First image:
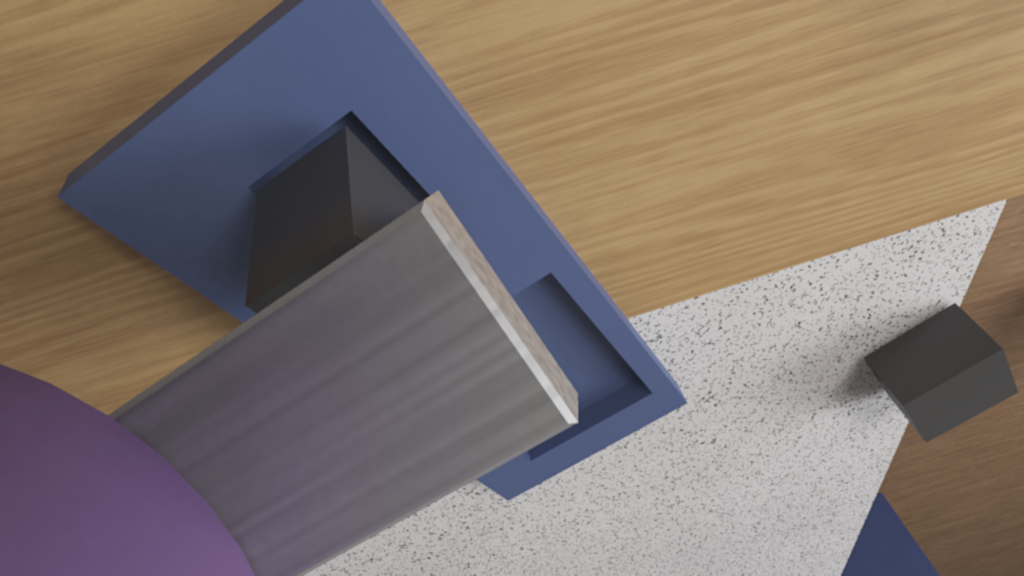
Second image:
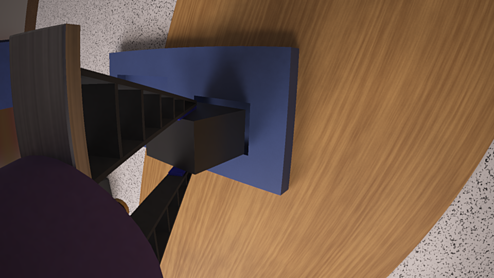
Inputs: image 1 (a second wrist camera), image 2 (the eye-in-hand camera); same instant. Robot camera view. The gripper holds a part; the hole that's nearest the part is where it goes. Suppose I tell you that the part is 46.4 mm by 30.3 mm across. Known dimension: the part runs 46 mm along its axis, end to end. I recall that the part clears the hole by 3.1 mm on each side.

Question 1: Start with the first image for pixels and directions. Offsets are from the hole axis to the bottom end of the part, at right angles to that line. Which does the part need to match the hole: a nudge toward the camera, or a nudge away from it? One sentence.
It needs a nudge away from the camera.
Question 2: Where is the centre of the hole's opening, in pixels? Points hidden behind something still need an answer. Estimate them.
(363,211)
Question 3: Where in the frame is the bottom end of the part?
(359,213)
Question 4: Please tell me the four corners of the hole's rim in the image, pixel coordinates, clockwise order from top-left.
(247,187), (351,110), (465,233), (373,294)
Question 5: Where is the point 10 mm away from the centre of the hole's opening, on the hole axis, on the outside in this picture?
(365,232)
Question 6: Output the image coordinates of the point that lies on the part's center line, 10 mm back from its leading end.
(361,234)
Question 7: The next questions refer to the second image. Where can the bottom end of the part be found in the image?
(218,126)
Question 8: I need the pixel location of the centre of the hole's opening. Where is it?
(219,123)
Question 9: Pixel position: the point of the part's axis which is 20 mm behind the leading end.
(198,131)
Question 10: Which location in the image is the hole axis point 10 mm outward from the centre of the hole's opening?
(210,126)
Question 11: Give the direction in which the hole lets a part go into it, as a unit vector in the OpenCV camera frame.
[0.58, -0.21, 0.79]
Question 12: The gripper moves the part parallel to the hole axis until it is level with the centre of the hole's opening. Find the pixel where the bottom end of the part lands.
(222,125)
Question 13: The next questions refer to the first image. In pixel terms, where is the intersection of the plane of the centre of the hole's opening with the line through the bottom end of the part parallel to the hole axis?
(358,204)
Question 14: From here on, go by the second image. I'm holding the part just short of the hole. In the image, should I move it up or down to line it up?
up
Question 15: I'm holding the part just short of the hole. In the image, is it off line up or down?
down
